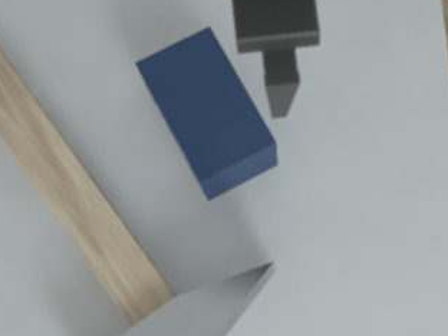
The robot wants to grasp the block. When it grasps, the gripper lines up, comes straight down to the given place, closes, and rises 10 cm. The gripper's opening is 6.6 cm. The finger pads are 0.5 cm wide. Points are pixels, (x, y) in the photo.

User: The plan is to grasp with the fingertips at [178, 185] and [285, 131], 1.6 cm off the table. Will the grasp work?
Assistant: Yes
